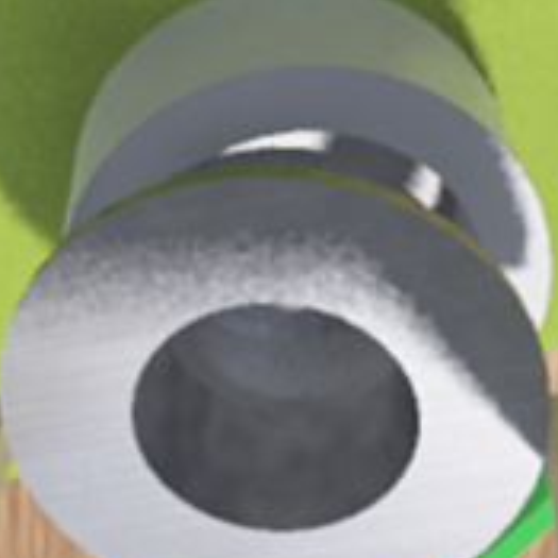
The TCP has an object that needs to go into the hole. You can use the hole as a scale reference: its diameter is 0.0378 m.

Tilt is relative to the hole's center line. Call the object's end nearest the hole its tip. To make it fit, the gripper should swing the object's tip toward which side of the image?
Left

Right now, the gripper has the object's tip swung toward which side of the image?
Right

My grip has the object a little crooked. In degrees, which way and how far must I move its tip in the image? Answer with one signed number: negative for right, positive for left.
6°

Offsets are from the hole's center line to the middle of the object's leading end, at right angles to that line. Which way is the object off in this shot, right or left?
It's off to the left.

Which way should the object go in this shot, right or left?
It should go right.

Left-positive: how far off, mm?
2.4 mm
